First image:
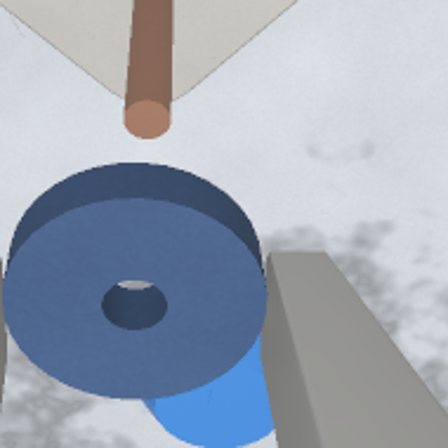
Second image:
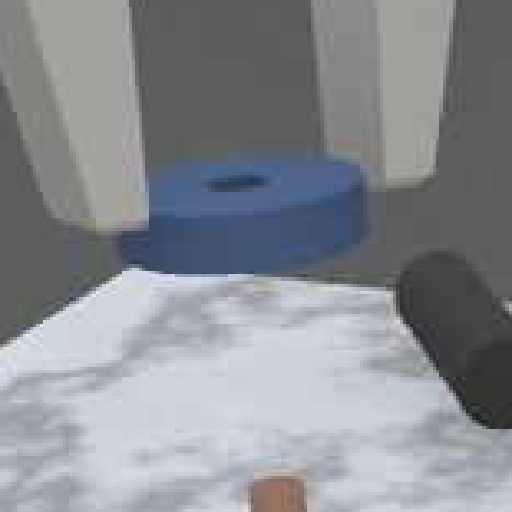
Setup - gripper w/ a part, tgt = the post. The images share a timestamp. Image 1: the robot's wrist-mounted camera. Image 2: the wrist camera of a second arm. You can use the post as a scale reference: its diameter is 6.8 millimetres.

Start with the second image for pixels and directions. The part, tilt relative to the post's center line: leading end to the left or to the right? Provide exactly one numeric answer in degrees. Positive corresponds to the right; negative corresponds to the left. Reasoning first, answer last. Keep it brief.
Leading end at (243, 241)
10 mm back along its center line: (234, 156)
If it were straight, that would be at (234, 157)
The difference has a component of 0.1 px to the left
At about 8.82 px/mm, that's 0.1 / 8.82 = 0.0 mm
Its tail end leans asin(0.0 / 10) = 0° that way
=> 0
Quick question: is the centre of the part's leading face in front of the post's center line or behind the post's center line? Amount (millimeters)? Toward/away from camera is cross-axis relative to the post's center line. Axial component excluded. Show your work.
The second image: leading end at (243, 241), post at (276, 487)
The first image: leading end at (135, 265), post at (147, 120)
Let g be the gap along the axis, d the offset away from the second image's camera, and s the offset to the right in the second image
s ≈ -1.1 mm
In the second image it looks 28.7 mm out along the axis: 0.91 g + 0.42 d = 28.7
In the first image it looks 16.8 mm out along the axis: 0.58 g - 0.75 d + 0.31 s = 16.8
Solving: g = 31.0 mm, d = 1.1 mm
=> 1.1 mm behind
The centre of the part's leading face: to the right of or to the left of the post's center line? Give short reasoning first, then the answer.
Leading end at (243, 241), post at (276, 487)
Gap along the axis ≈ 31.0 mm
Pushed straight on, it lands at (267, 483)
Its miss has a component of 8.9 px to the left
Scale that way ≈ 8.32 px/mm
Offset = 8.9 / 8.32 = 1.1 mm
=> Left
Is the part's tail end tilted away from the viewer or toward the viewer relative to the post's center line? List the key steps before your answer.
If it were straight, the part would be seen about 71° from end-on
It's seen about 75° from end-on
Its tail end leans 75 - 71 = 4° away from the viewer, so its leading end points toward the viewer
=> Away
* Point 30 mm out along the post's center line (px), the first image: (139, 269)
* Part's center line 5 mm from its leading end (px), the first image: (134, 294)
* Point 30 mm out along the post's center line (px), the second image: (253, 252)
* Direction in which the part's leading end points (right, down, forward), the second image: [0.08, 0.94, 0.33]
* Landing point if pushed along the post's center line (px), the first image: (144, 110)
